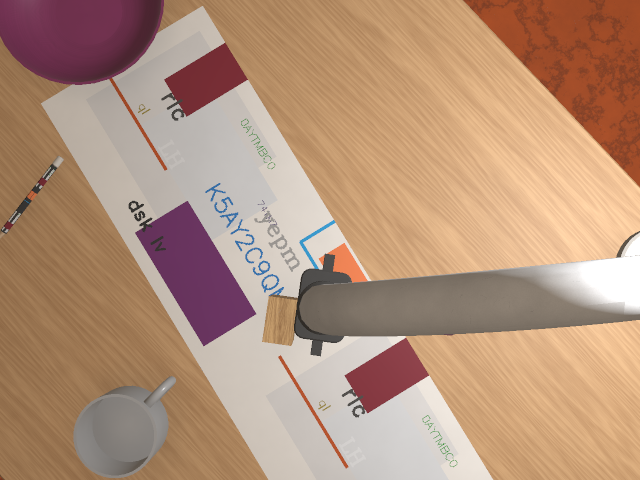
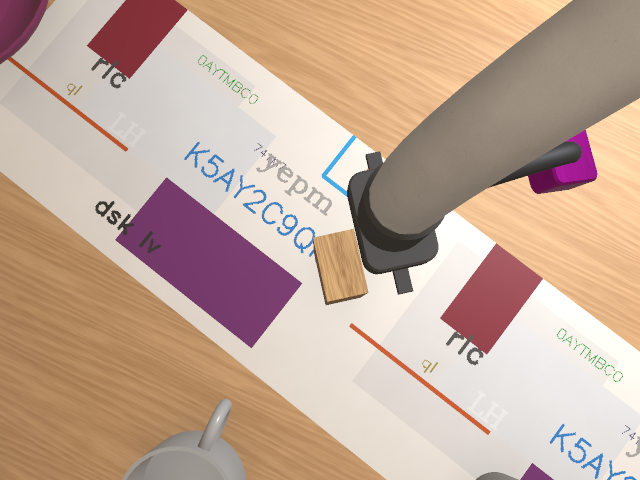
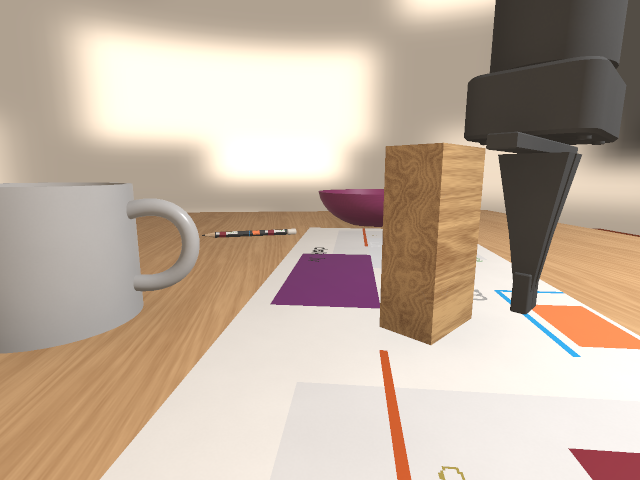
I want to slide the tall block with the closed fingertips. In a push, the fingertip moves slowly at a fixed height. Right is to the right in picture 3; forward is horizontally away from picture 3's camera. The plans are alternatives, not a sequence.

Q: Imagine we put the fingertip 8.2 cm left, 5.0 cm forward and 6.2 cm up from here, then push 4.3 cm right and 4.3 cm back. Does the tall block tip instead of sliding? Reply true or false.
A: true

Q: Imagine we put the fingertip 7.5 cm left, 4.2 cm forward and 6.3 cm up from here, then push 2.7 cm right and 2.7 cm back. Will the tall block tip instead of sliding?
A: Yes.
